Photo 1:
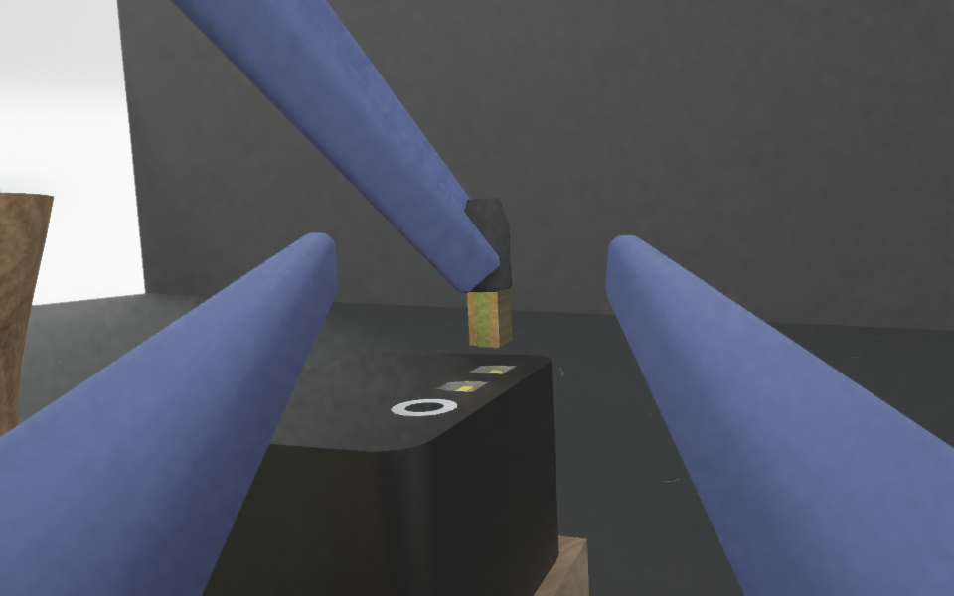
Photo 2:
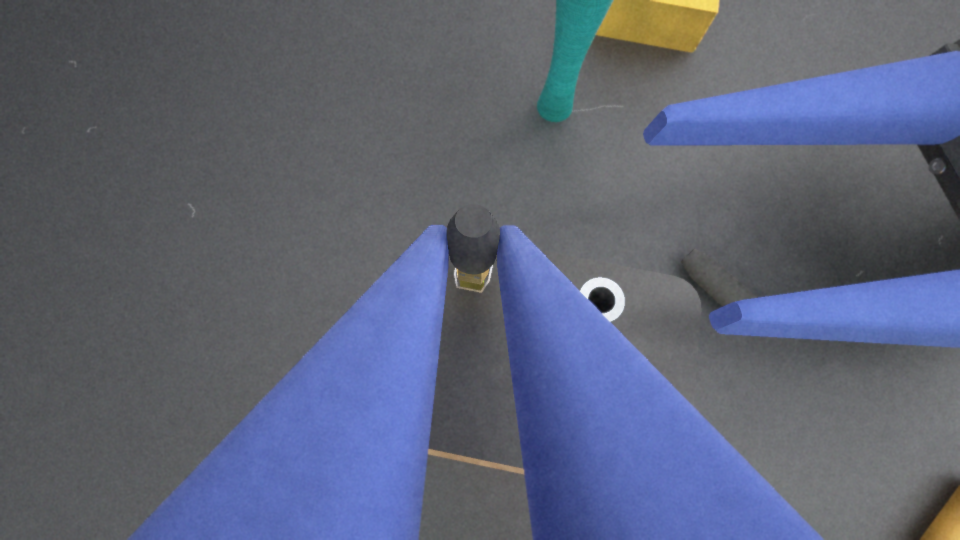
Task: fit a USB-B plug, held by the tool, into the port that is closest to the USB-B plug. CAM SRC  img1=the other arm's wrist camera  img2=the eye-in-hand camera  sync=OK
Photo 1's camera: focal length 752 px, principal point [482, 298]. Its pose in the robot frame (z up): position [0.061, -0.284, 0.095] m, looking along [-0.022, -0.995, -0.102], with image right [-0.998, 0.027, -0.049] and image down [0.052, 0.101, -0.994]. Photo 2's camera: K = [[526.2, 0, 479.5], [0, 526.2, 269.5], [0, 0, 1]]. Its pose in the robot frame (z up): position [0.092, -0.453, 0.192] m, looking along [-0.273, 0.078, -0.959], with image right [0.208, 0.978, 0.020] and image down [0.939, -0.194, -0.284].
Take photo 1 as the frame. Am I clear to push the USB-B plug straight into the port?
Yes. It's lined up and straight, so guide it straight in.
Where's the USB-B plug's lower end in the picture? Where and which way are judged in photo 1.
[490, 344]
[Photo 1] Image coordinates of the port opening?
[492, 369]
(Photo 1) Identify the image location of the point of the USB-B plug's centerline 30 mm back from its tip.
[483, 205]
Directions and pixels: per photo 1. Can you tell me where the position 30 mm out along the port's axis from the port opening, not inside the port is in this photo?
[485, 231]
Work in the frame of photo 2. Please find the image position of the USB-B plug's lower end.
[472, 268]
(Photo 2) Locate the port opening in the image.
[472, 274]
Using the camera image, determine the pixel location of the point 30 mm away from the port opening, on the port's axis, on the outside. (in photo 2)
[473, 233]
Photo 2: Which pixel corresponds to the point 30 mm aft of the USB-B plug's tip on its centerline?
[473, 223]
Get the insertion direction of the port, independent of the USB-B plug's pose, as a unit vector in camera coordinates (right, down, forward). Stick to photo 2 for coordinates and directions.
[-0.02, 0.28, 0.96]
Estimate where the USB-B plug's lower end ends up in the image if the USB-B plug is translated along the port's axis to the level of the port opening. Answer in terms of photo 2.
[472, 274]
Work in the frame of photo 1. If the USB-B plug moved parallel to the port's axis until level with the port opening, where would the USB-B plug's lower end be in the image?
[491, 369]
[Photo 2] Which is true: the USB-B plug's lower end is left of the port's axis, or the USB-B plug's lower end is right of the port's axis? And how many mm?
0.0 mm
